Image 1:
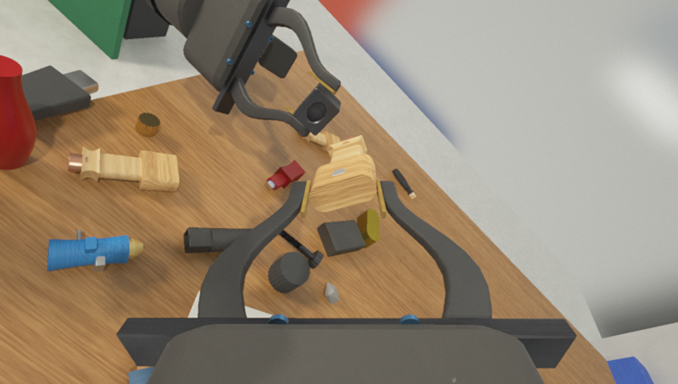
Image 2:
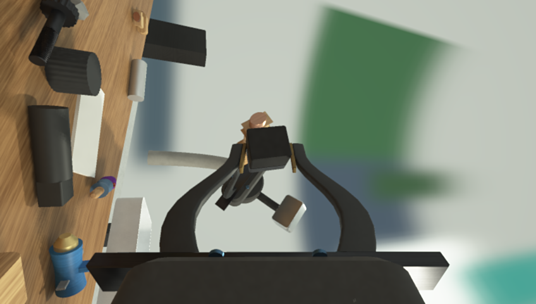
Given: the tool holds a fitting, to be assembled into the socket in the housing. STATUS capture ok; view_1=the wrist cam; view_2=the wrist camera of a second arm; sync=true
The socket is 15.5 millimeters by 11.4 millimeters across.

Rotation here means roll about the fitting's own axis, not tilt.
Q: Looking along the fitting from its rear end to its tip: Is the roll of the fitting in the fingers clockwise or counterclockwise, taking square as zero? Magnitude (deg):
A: 19.4° counterclockwise
